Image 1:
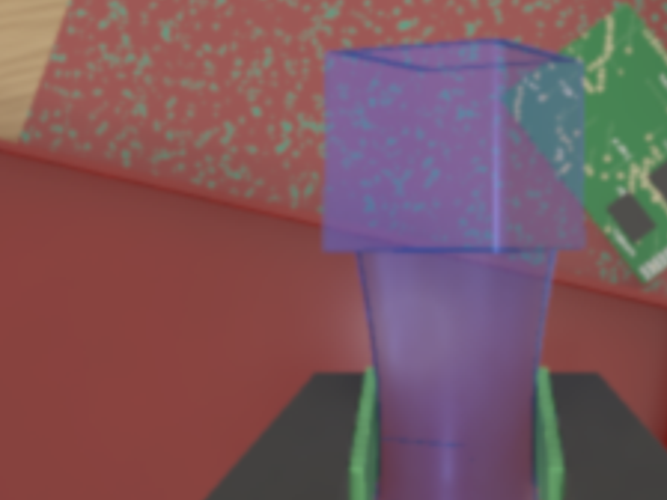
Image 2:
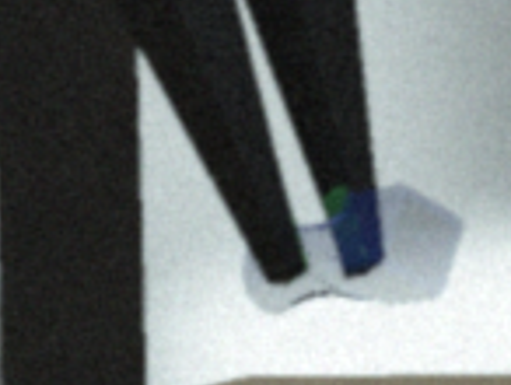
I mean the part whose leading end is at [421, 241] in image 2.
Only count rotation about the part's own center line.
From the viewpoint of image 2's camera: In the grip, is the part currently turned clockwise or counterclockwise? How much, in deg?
28.5° clockwise

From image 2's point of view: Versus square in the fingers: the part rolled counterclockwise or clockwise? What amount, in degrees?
28.5° clockwise

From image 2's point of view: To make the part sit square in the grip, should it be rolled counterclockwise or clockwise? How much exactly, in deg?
28.5° counterclockwise

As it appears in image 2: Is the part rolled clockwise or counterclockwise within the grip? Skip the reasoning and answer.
clockwise
